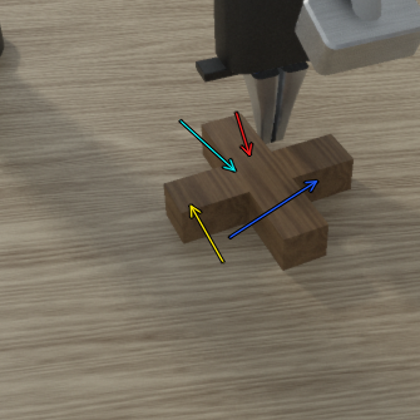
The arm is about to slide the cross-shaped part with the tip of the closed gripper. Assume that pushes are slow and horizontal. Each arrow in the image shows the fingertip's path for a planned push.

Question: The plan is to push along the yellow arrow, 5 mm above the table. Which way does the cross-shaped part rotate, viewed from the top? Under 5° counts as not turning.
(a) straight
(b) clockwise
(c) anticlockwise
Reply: b
